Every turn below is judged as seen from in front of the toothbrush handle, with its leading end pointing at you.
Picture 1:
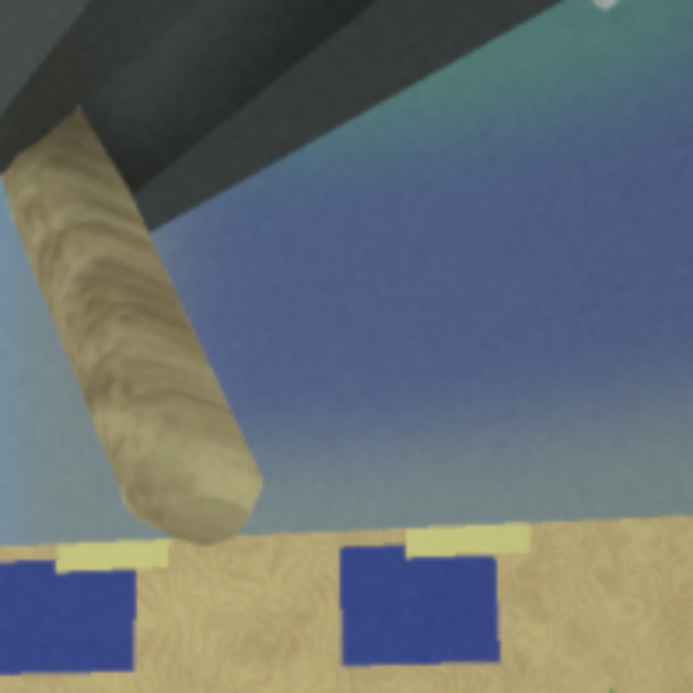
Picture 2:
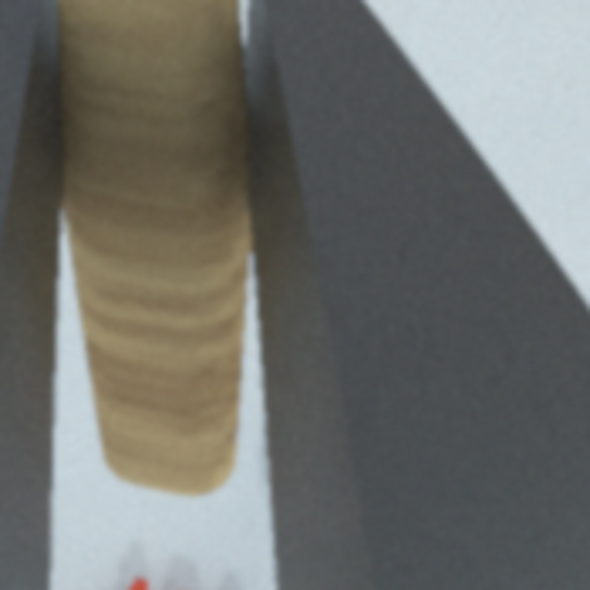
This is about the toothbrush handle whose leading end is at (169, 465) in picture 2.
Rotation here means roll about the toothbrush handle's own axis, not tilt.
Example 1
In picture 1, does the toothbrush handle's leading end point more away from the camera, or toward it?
Toward
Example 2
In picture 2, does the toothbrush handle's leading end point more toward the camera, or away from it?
Away
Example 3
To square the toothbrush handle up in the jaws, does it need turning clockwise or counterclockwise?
Clockwise
